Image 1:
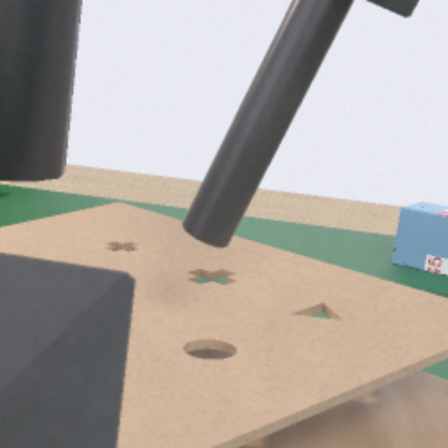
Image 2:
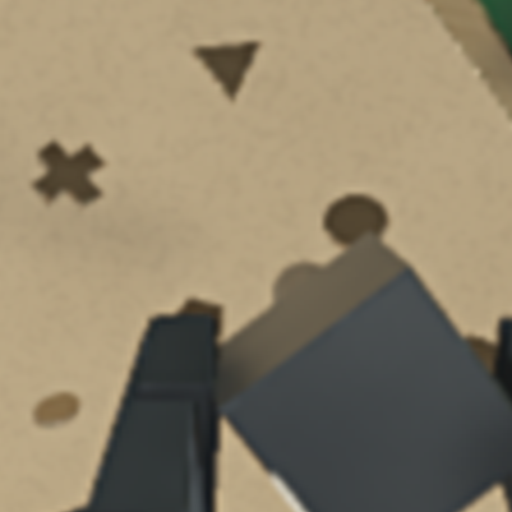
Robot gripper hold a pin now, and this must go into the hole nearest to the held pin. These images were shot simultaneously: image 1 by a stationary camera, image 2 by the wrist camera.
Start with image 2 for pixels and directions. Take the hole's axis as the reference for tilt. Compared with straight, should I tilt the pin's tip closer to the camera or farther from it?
Closer to the camera.
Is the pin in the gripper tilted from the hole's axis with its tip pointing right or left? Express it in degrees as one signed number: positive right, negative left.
-5.7
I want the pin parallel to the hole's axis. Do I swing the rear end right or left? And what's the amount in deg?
5.7° left
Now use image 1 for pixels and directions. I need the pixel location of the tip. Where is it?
(203, 236)
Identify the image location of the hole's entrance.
(210, 349)
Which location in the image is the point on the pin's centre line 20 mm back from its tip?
(254, 136)
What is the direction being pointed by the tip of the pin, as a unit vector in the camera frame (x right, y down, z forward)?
[-0.40, 0.85, 0.34]
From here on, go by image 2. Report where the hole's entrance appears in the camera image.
(356, 222)
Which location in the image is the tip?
(305, 295)
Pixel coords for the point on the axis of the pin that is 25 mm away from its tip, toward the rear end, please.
(324, 328)
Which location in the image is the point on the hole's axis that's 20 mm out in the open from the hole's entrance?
(363, 296)
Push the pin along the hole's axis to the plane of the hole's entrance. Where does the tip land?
(303, 226)
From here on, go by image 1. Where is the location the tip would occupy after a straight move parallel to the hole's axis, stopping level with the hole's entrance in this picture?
(199, 334)
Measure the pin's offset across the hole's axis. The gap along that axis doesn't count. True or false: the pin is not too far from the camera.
False
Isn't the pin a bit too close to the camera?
No
